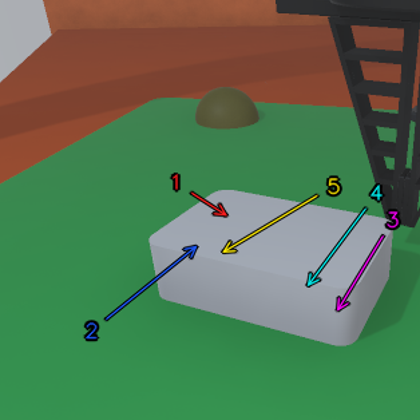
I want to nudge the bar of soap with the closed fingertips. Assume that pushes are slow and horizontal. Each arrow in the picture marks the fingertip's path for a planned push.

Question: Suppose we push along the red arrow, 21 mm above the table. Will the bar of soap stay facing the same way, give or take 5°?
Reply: Yes
